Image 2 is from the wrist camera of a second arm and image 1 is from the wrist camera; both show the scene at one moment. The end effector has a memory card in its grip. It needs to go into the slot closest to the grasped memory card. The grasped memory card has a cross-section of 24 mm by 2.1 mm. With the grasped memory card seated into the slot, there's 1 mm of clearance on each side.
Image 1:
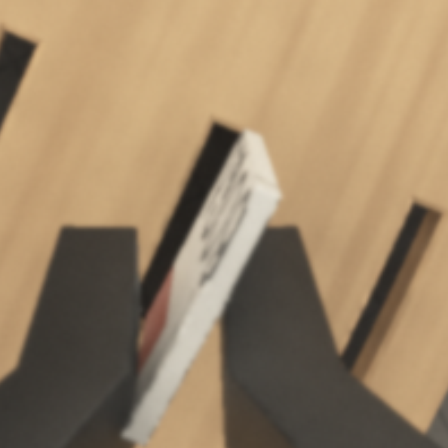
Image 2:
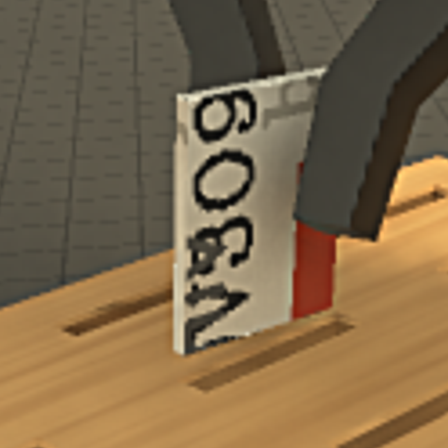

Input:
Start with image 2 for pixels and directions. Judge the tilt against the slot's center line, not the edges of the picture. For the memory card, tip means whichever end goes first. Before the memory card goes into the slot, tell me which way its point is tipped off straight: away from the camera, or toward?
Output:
Away

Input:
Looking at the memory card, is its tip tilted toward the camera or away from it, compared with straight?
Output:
away

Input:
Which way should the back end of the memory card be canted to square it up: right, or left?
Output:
It should be canted left.

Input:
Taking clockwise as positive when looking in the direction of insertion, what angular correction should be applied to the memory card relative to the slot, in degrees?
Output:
-2°

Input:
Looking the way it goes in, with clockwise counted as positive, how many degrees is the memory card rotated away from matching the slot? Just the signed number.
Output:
+2

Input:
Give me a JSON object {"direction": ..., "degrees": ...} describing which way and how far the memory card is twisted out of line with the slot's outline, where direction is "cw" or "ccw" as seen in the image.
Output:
{"direction": "cw", "degrees": 2}

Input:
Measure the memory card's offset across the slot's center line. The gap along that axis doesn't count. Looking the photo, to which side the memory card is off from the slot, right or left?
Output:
Left

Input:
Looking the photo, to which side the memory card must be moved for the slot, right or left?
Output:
Right

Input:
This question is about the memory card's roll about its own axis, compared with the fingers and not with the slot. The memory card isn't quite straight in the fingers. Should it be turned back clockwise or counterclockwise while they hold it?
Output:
It should be turned back counterclockwise, 26 degrees.

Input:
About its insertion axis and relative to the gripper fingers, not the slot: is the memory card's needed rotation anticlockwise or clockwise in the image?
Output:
anticlockwise

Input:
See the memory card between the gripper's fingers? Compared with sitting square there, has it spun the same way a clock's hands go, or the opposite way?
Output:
It has spun the same way as a clock's hands, by 26°.
